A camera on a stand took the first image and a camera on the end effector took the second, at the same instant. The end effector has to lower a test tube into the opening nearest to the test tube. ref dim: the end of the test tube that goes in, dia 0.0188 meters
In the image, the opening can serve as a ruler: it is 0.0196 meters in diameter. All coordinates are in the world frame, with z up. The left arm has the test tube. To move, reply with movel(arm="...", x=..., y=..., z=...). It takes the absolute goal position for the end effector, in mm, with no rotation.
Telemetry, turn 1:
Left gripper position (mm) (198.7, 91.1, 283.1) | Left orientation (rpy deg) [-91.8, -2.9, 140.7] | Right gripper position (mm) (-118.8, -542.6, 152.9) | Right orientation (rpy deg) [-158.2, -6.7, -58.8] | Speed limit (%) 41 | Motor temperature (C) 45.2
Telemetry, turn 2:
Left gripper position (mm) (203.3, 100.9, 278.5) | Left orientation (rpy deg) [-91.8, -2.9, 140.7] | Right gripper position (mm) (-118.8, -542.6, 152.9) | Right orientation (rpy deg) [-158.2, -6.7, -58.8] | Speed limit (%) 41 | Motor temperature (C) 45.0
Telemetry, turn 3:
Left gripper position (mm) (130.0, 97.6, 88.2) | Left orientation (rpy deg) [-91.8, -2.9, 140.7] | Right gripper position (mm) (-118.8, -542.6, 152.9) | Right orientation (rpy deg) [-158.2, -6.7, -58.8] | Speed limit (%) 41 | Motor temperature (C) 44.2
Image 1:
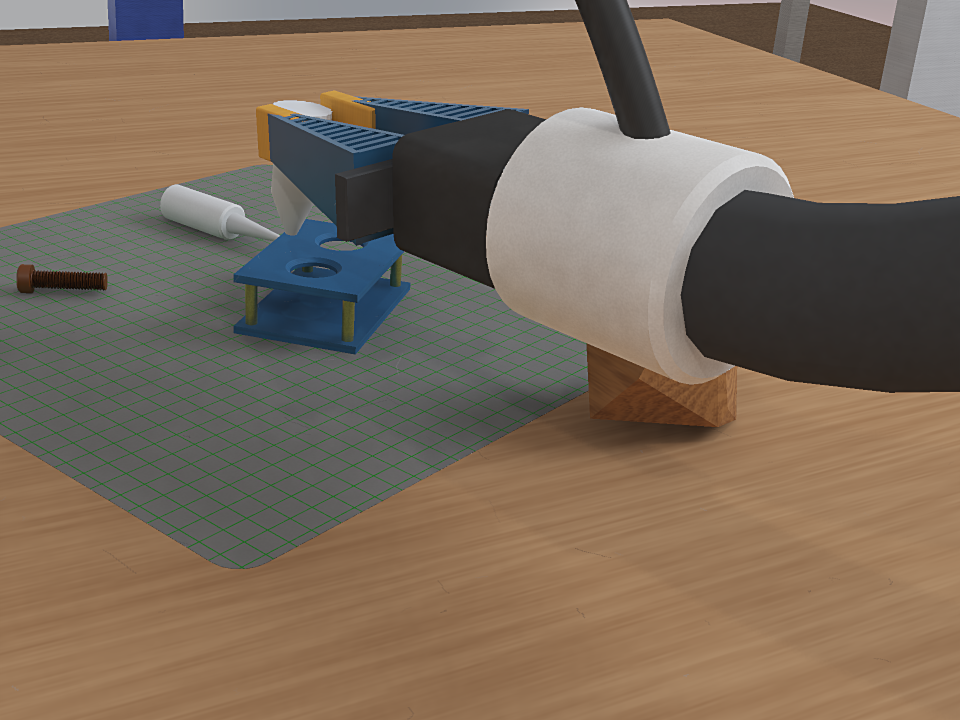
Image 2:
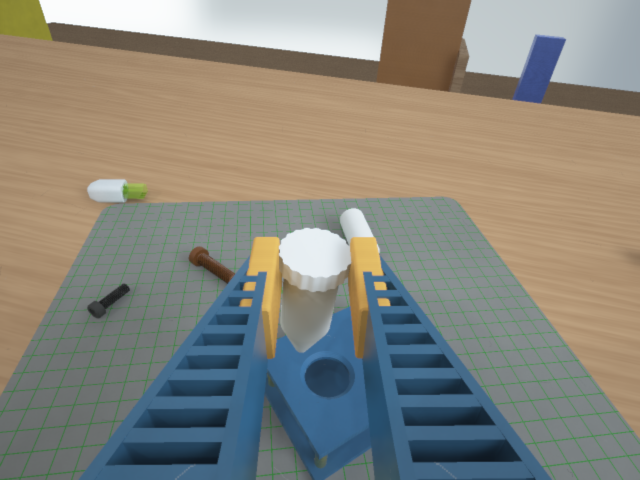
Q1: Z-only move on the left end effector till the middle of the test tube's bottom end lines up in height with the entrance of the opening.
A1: movel(arm="left", x=130.0, y=97.6, z=71.0)
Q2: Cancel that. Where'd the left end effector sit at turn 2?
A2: (203.3, 100.9, 278.5)
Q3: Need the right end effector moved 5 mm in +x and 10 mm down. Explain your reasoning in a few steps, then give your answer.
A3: Now at (-118.8, -542.6, 152.9)
Move by (5.0, 0.0, -10.0)
x: -118.8 + 5.0 = -113.8
y: -542.6 + 0.0 = -542.6
z: 152.9 - 10.0 = 142.9
=> movel(arm="right", x=-113.8, y=-542.6, z=142.9)
